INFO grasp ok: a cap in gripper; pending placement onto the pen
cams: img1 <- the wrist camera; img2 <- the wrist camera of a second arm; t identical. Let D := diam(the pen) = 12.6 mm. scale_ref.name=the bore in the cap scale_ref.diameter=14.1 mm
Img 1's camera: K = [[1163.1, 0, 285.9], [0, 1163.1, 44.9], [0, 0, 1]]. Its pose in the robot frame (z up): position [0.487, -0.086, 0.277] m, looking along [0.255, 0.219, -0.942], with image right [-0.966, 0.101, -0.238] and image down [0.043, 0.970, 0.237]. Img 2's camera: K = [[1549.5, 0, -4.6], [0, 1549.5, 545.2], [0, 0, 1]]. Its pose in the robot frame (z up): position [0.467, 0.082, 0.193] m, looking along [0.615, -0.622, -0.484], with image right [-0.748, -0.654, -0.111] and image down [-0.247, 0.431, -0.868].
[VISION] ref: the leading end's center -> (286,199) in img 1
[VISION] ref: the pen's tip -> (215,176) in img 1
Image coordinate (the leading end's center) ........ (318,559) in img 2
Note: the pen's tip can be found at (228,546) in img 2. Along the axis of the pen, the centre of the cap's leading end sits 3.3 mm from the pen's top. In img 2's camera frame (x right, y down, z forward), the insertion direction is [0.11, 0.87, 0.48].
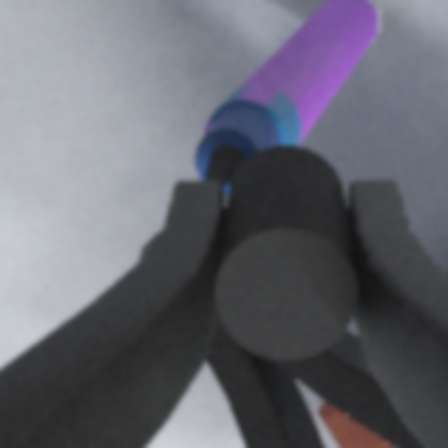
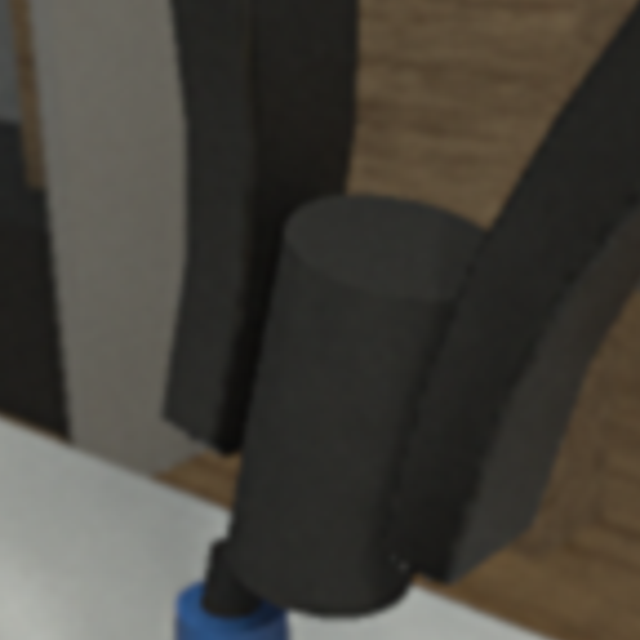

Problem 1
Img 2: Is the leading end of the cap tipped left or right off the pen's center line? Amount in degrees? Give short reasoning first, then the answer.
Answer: Leading end at (318,559)
30 mm back along its center line: (389,269)
If it were straight, that would be at (314,246)
The difference has a component of 72.5 px right
At about 12.59 px/mm, that's 72.5 / 12.59 = 5.8 mm
Its back end leans asin(5.8 / 30) = 11° that way, so its leading end points left
So: left, 11°

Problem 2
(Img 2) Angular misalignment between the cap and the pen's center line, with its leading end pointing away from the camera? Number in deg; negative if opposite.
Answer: 8

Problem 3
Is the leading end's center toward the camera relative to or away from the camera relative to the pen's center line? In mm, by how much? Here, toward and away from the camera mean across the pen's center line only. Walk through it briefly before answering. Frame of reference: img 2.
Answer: Img 2: leading end at (318,559), pen at (228,546)
Img 1: leading end at (286,199), pen at (215,176)
Let g be the gap along the axis, d the offset away from img 2's camera, and s the offset to the right in img 2
s ≈ 8.4 mm
In img 2 it looks -1.6 mm out along the axis: 0.87 g + 0.5 d - 0.02 s = -1.6
In img 1 it looks 10.2 mm across the axis (right is positive): -0.98 d + 0.21 s = 10.2
Solving: g = 3.3 mm, d = -8.6 mm
So: toward, 8.6 mm

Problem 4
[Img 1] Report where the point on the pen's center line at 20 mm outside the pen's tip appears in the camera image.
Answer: (173,226)

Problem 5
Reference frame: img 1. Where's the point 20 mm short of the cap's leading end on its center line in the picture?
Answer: (286,254)

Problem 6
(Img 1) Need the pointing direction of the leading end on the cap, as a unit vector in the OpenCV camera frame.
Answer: [0.00, -0.23, 0.97]

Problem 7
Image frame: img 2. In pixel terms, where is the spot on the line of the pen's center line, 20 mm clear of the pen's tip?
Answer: (220,359)

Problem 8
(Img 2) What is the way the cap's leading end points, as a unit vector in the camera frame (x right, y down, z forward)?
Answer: [-0.06, 0.78, 0.62]

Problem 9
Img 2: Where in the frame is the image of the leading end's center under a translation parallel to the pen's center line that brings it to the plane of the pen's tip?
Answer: (318,589)

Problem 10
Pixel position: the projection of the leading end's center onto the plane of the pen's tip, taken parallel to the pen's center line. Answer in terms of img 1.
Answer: (291,191)

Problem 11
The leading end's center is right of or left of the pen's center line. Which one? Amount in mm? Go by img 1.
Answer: right, 12.0 mm

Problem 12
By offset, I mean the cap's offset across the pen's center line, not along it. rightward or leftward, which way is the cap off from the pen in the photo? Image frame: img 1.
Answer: rightward
